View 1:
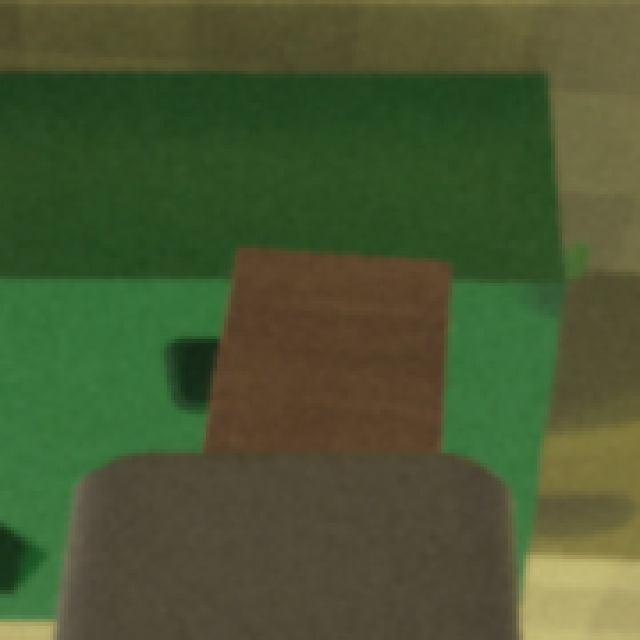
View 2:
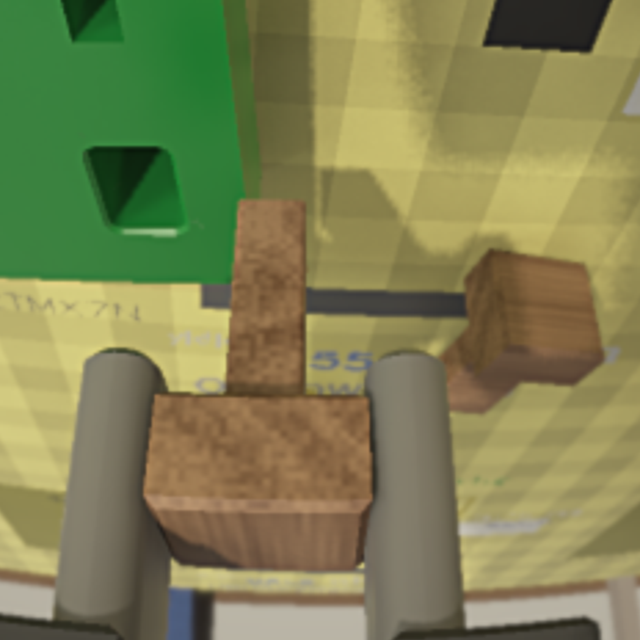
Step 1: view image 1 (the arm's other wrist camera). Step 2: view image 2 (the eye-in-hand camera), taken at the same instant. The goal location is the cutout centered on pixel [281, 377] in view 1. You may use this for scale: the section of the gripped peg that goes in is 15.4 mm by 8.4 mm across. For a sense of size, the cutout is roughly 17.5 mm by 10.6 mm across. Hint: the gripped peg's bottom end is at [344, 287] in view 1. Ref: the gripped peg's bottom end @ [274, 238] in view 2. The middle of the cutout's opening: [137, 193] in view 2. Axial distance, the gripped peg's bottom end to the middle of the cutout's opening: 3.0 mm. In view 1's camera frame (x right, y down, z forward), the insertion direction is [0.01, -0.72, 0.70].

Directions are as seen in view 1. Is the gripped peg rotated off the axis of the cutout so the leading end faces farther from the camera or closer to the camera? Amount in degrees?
1 degree closer
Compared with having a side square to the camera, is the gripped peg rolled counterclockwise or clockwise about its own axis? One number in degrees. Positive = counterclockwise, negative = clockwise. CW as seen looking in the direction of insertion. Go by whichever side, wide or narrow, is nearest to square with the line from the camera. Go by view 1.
4
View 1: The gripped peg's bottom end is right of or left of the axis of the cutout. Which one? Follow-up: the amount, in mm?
4.5 mm right
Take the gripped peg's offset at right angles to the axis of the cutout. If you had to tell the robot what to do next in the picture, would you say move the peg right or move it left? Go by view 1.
I'd say move it left.
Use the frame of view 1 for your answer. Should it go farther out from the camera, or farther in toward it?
Farther out from the camera, 17.8 mm.
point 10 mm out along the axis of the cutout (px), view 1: [273, 491]
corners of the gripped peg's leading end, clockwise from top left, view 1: [235, 246], [452, 261], [448, 326], [242, 312]
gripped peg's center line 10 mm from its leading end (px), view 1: [330, 410]
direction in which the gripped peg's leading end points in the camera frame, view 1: [0.08, -0.72, 0.69]
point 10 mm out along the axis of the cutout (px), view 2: [127, 258]
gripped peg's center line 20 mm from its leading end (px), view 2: [268, 371]
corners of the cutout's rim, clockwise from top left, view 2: [84, 149], [168, 149], [186, 232], [111, 232]
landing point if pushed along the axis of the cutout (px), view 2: [274, 219]
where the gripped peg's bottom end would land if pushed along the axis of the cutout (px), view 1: [345, 253]
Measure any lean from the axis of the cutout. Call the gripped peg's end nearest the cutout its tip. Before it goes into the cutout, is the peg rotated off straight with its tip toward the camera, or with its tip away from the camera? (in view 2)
It's rotated with its tip away from the camera.
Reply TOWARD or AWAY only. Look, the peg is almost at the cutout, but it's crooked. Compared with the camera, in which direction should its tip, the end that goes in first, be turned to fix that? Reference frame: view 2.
TOWARD
